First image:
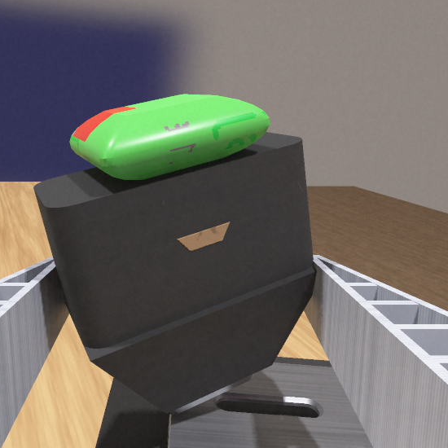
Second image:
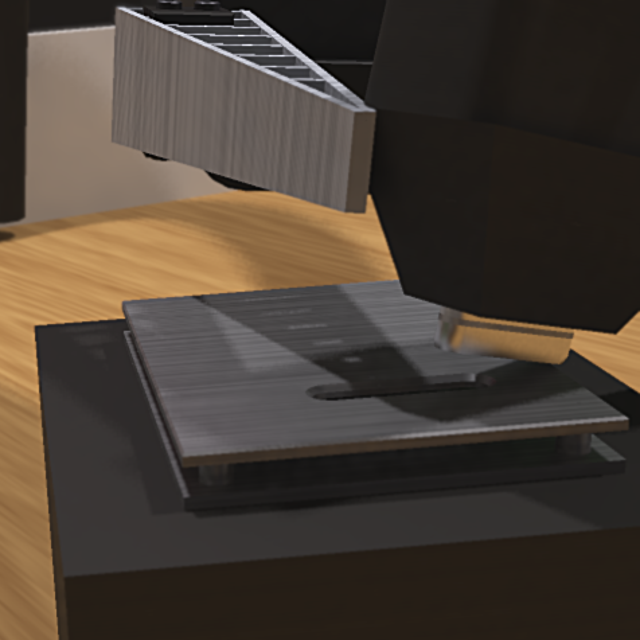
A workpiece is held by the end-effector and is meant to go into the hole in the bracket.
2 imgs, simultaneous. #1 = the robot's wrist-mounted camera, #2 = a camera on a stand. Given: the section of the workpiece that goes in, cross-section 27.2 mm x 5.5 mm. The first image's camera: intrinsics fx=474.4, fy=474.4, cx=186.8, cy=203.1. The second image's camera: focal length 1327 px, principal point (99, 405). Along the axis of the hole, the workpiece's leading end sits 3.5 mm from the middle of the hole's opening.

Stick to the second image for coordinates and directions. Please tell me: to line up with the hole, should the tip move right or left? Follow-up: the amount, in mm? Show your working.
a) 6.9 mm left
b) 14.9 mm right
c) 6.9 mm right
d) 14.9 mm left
Tip at (500, 355), hole at (400, 386)
Gap along the axis ≈ 3.5 mm
Pushed straight in, it lands at (499, 376)
Its miss has a component of 98.3 px right
Scale that way ≈ 6.61 px/mm
Offset = 98.3 / 6.61 = 14.9 mm
So: d
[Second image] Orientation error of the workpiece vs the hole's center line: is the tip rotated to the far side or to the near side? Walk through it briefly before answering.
If it were straight, the workpiece would be seen about 74° from end-on
It's seen about 84° from end-on
Its back end leans 84 - 74 = 10° to the far side, so its tip points to the near side
So: Near side
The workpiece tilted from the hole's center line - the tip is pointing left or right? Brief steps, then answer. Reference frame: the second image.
Tip at (500, 355)
50 mm back along its center line: (583, 29)
If it were straight, that would be at (512, 23)
The difference has a component of 75.1 px right
At about 7.19 px/mm, that's 75.1 / 7.19 = 10.4 mm
Its back end leans asin(10.4 / 50) = 12° that way, so its tip points left
So: Left
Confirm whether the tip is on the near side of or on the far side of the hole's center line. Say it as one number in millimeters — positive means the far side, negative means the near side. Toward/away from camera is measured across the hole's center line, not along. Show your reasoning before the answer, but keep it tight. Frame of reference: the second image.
The second image: tip at (500, 355), hole at (400, 386)
The first image: tip at (210, 390), hole at (268, 404)
Let g be the gap along the axis, d the offset away from the second image's camera, and s the offset to the right in the second image
s ≈ 14.9 mm
In the second image it looks 5.0 mm out along the axis: 0.95 g + 0.31 d - 0.01 s = 5.0
In the first image it looks 0.1 mm out along the axis: 0.82 g - 0.57 d + 0.04 s = 0.1
Solving: g = 3.5 mm, d = 5.9 mm
So: 5.9
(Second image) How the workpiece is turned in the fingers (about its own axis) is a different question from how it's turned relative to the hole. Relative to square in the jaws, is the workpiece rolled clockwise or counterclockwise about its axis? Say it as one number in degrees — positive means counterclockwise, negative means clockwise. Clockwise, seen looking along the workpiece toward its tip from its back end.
24
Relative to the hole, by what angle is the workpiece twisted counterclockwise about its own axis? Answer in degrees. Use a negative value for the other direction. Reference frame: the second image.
24
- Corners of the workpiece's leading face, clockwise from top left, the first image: (163, 404), (246, 367), (256, 377), (170, 417)
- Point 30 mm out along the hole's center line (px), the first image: (282, 302)
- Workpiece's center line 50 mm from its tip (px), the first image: (178, 216)
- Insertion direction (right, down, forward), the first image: [-0.09, 0.97, 0.23]
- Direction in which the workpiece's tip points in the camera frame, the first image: [0.17, 0.94, 0.31]
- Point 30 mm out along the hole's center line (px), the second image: (403, 194)
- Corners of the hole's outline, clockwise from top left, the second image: (309, 387), (479, 373), (494, 385), (318, 399)
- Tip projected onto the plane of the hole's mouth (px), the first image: (209, 402)
